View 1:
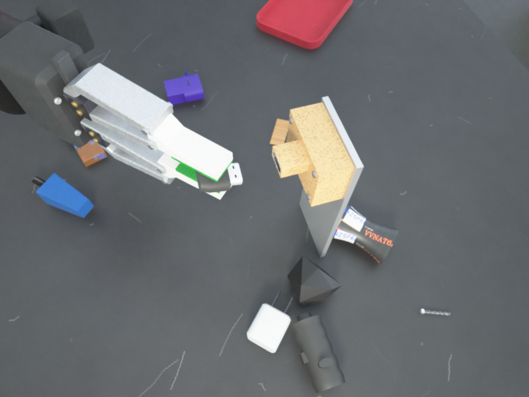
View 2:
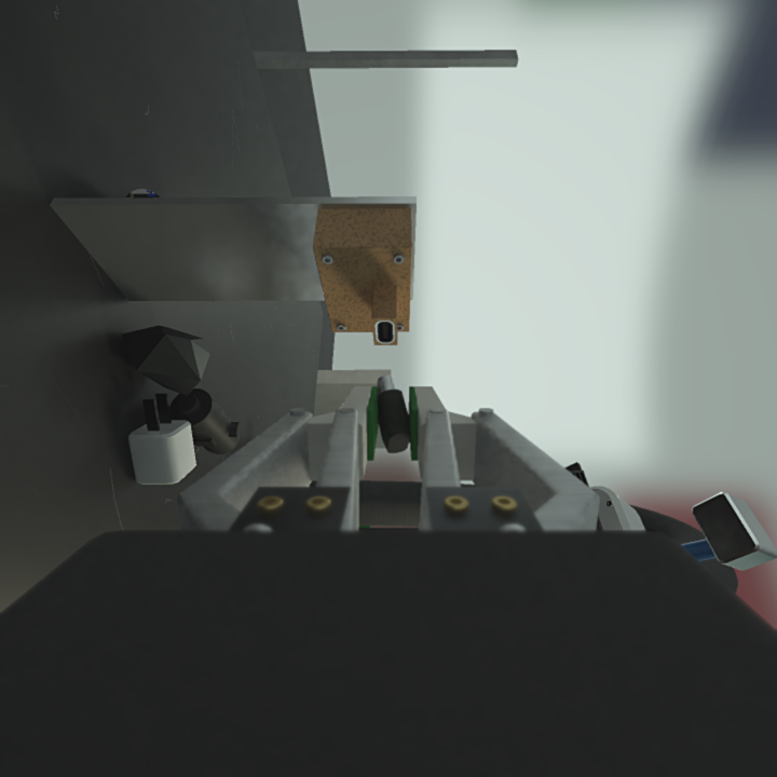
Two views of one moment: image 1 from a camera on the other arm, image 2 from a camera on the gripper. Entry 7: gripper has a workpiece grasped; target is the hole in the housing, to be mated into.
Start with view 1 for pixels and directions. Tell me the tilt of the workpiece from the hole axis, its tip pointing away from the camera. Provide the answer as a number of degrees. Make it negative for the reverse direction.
+10
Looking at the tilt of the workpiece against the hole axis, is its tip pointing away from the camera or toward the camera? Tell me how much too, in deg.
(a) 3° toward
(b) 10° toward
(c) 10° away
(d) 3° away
c
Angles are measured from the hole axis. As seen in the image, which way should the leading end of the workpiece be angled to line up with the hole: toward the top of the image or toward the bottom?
top
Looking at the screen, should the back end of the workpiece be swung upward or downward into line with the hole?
downward
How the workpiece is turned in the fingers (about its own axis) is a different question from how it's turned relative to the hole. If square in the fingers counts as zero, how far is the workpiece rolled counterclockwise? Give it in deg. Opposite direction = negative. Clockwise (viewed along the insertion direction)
-6
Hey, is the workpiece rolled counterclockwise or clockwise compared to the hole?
clockwise
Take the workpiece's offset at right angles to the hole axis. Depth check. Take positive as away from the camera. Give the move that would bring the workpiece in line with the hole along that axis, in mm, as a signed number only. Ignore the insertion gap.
+0.8
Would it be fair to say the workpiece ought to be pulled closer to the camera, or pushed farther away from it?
pushed
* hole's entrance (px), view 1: [276, 162]
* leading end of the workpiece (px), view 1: [239, 173]
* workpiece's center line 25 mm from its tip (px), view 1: [202, 177]
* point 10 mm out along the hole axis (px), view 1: [262, 165]
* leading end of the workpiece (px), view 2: [384, 384]
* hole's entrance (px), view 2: [385, 332]
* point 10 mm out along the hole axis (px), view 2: [384, 350]
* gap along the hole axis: 26.6 mm
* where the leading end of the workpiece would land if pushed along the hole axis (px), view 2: [385, 334]
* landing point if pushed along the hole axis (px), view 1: [277, 164]
